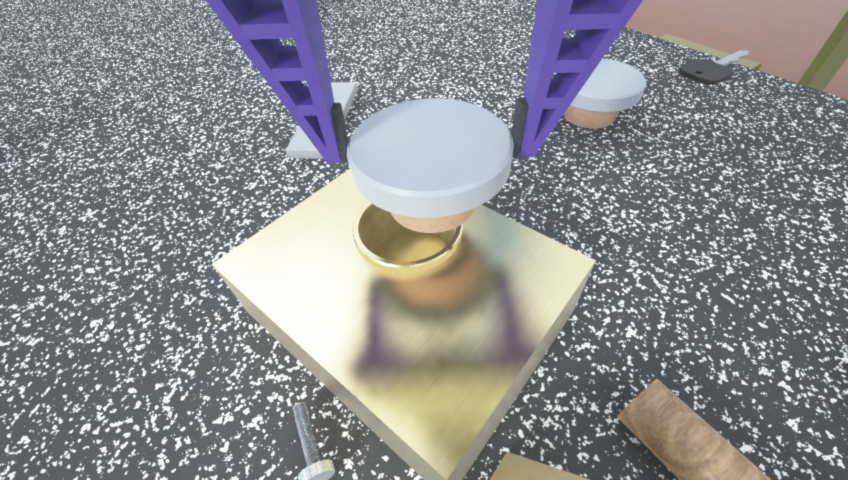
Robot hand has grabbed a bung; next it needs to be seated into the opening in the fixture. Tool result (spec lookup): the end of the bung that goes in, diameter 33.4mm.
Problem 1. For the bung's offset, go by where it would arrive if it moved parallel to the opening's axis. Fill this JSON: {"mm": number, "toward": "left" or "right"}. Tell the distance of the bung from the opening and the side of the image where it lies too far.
{"mm": 9, "toward": "right"}

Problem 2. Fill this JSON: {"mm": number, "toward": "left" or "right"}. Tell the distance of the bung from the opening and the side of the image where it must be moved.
{"mm": 9, "toward": "left"}

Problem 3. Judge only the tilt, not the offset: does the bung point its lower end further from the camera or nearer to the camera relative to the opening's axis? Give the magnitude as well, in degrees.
0.0 degrees

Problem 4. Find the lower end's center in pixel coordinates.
(432, 201)

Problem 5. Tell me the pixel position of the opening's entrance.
(407, 222)

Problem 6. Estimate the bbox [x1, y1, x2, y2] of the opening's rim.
[358, 190, 456, 261]

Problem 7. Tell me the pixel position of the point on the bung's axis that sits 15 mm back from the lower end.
(430, 163)

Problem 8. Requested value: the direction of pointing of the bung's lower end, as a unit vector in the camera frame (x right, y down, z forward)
[0.05, 0.67, 0.74]

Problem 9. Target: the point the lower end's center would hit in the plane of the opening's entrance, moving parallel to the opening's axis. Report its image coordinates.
(433, 219)

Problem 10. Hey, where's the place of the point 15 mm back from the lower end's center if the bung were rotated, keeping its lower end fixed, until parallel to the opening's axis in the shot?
(430, 163)

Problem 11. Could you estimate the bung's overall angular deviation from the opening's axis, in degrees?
0.0
